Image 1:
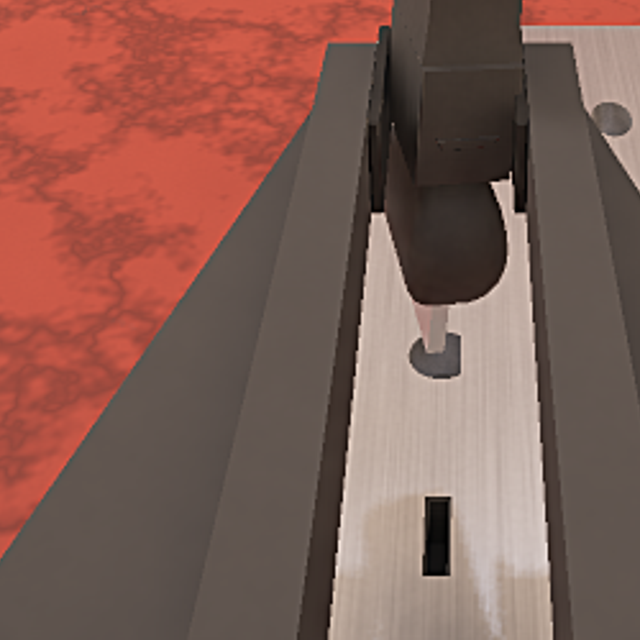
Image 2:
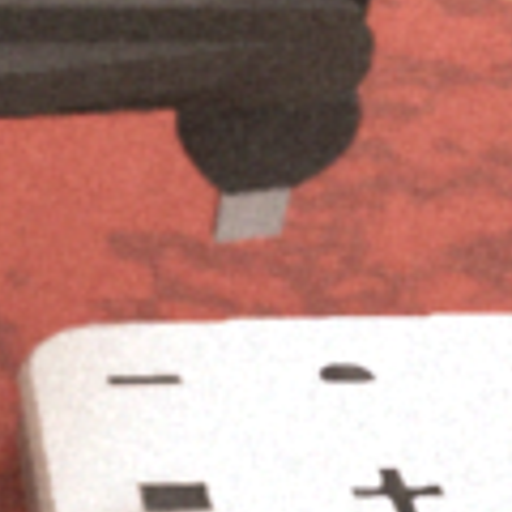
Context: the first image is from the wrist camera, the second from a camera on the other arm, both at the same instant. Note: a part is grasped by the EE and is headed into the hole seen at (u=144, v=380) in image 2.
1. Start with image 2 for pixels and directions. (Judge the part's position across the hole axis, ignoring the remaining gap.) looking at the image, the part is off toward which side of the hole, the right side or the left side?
the right side
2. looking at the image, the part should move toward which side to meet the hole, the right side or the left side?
the left side
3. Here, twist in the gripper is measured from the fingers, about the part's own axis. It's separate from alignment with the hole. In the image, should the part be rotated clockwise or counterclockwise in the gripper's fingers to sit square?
clockwise
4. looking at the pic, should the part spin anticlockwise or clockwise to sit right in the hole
clockwise
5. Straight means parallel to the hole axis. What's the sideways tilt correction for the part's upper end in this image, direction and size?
Left, 2°
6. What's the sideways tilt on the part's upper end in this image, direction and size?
Right, 2°
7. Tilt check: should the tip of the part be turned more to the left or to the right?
right
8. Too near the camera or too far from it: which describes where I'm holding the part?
Too far from it.
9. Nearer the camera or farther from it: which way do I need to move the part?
Nearer the camera.
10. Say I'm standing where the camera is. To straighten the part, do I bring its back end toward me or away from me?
Away
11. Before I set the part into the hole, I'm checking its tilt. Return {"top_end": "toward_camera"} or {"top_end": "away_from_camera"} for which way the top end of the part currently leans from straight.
{"top_end": "toward_camera"}
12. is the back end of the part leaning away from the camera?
no
